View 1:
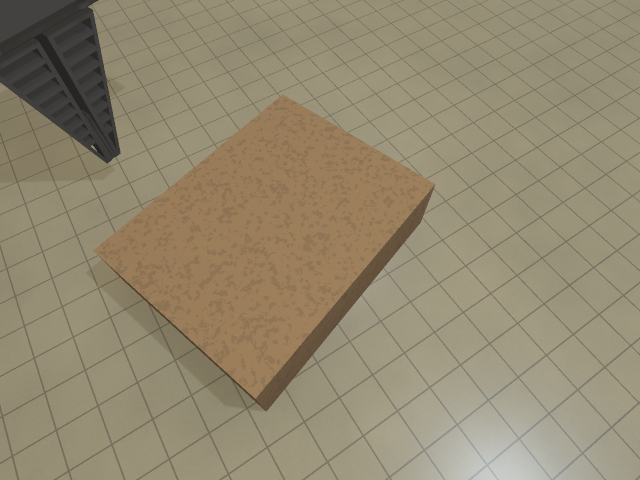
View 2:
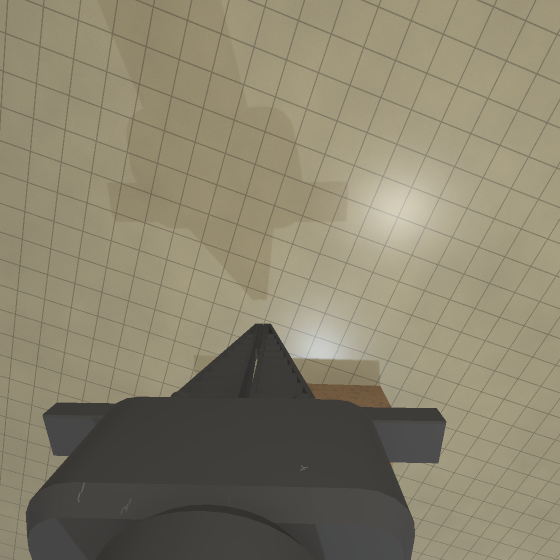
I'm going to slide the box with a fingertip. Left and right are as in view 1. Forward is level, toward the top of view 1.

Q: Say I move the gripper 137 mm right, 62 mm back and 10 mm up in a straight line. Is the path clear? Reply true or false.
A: false
